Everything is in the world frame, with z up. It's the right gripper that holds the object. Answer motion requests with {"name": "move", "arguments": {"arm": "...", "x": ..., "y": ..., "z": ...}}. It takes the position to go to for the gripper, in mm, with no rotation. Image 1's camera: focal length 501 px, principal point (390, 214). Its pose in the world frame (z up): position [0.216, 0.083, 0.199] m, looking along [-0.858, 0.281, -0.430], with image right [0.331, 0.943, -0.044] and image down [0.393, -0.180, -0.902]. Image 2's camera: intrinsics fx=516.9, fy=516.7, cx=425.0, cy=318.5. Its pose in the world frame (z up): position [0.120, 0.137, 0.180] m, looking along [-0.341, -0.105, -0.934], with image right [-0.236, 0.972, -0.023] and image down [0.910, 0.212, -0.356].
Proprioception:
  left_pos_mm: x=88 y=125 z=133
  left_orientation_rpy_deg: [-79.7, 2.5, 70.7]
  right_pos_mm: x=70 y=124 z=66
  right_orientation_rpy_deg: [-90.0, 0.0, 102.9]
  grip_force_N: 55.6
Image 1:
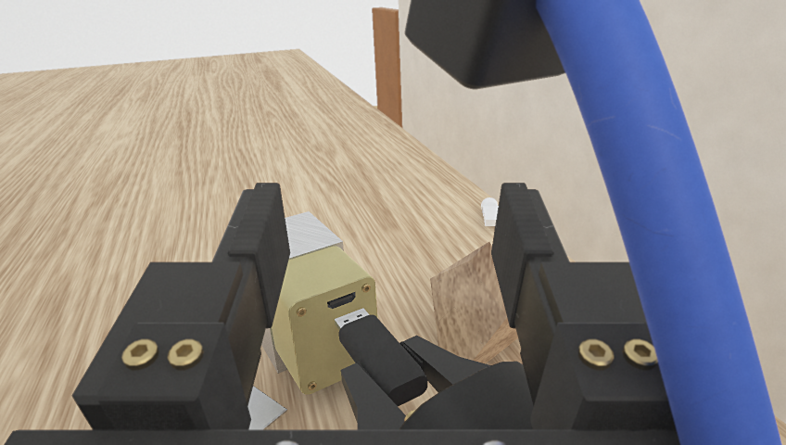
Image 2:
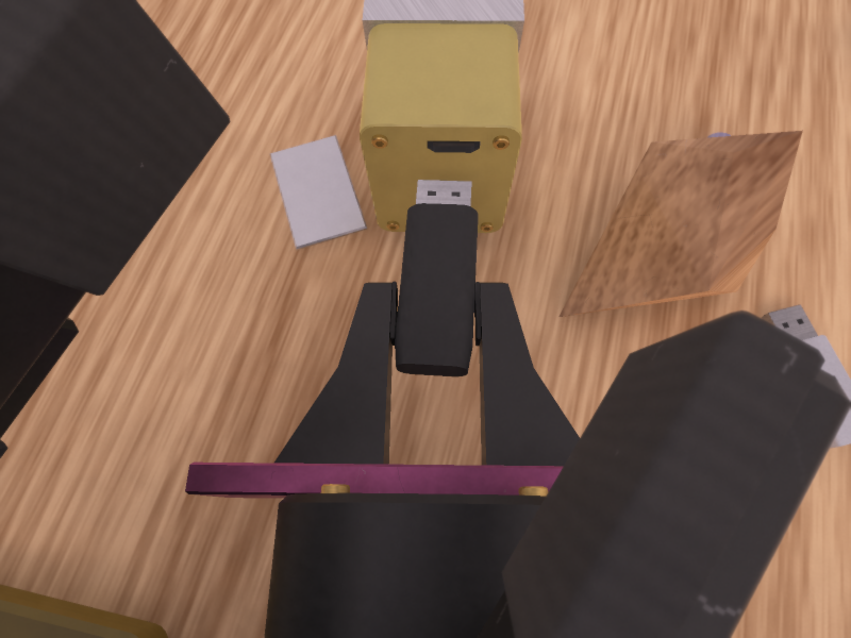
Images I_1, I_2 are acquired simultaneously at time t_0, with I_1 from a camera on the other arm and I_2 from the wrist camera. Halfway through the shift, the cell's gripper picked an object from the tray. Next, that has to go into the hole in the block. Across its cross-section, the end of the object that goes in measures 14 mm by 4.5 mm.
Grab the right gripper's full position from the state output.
x=70 y=124 z=66
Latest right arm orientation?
[-90.0, 0.0, 102.9]
